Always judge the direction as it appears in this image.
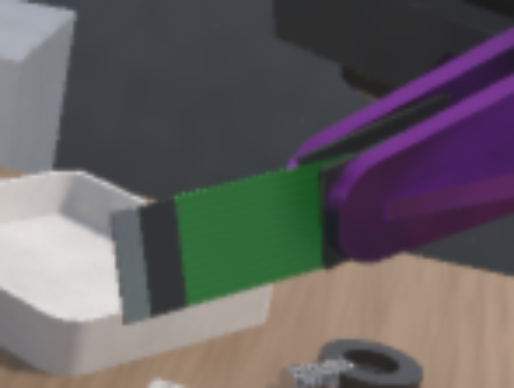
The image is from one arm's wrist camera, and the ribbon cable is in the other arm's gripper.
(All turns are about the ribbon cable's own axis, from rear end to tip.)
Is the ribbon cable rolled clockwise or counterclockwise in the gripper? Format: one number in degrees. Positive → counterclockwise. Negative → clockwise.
16
